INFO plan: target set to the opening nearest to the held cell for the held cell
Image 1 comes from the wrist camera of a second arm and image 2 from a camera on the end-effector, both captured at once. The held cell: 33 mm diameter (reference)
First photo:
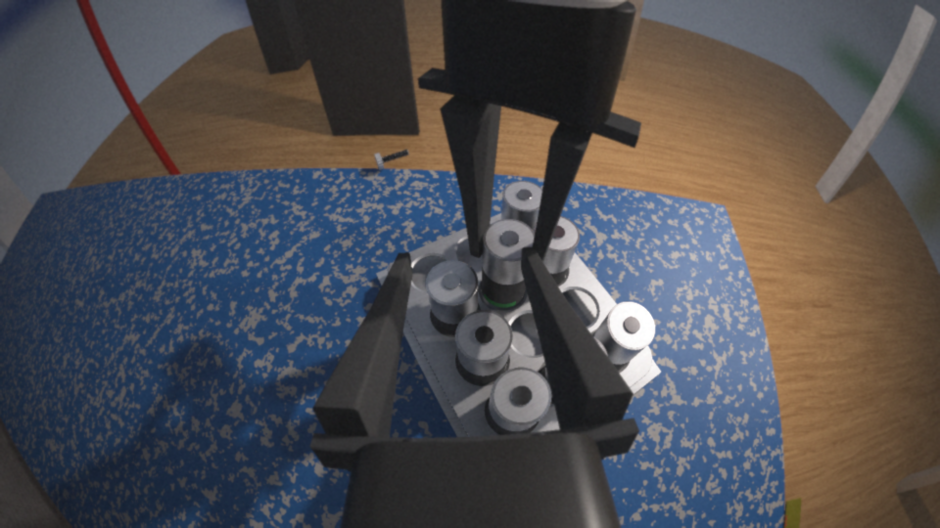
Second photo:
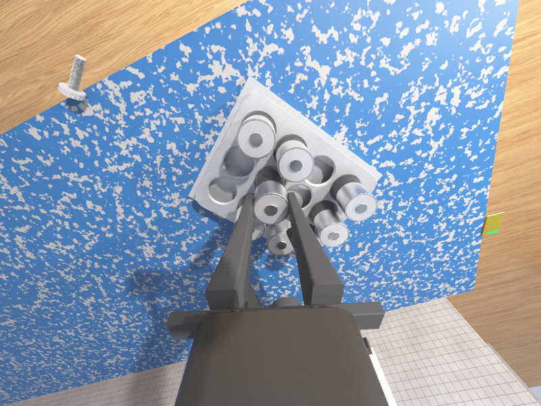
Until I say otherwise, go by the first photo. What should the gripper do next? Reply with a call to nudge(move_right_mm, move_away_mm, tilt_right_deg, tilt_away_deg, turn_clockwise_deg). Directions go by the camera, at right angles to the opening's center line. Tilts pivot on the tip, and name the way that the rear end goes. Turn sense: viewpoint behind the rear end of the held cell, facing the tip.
nudge(0.2, 0.1, 0, 0, 0)
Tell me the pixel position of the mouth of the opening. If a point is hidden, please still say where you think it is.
[503, 290]
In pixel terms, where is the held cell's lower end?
[503, 288]
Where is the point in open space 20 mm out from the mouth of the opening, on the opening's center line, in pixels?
[505, 276]
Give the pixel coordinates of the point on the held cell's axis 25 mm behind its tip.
[505, 270]
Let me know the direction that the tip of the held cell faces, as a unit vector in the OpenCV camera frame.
[0.01, 0.55, 0.83]
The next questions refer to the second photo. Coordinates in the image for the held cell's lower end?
[269, 182]
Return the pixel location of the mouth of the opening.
[270, 181]
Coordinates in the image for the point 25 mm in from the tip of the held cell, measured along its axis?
[270, 191]
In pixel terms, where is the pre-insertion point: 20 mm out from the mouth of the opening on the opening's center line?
[270, 188]
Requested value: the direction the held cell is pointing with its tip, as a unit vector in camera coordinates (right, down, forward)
[-0.03, -0.48, 0.88]
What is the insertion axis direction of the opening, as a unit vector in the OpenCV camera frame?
[-0.03, -0.48, 0.88]
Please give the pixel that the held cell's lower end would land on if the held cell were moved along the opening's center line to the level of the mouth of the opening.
[269, 181]
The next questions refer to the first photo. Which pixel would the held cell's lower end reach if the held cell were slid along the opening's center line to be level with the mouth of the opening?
[502, 290]
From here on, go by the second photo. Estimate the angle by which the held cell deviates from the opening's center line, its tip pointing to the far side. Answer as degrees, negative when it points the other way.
0
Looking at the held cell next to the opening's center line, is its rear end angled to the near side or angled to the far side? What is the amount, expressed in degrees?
0 deg
